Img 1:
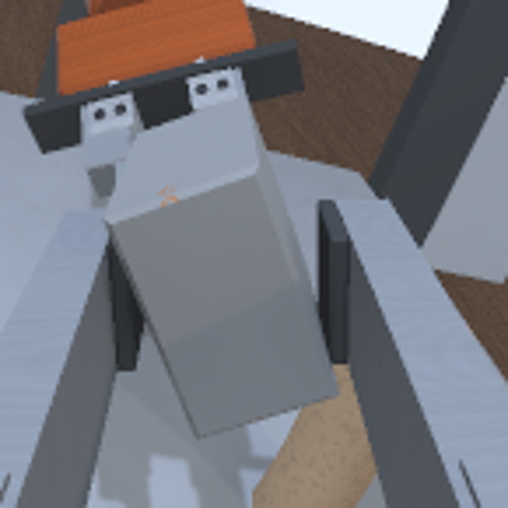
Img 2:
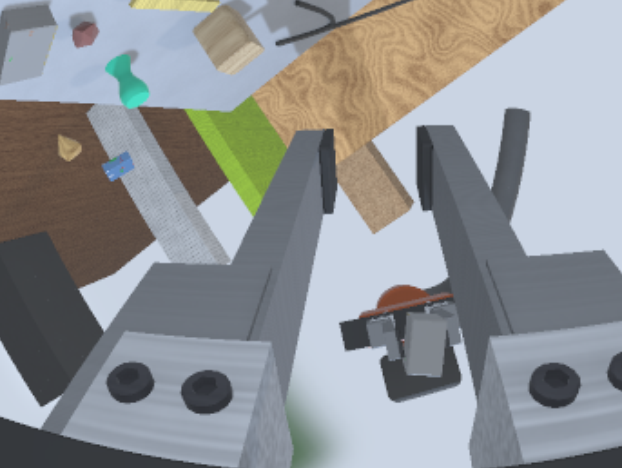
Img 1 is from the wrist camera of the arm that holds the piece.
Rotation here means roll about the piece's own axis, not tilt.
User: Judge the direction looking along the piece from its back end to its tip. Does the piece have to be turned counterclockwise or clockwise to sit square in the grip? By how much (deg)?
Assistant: 18 deg clockwise

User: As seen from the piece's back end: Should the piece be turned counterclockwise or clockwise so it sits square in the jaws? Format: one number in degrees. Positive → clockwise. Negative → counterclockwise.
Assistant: +18

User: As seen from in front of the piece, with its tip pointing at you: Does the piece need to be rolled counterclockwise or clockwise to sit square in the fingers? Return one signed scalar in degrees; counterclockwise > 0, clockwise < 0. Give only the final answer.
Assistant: +18

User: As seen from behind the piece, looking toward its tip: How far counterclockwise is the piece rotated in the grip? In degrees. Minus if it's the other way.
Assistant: +18
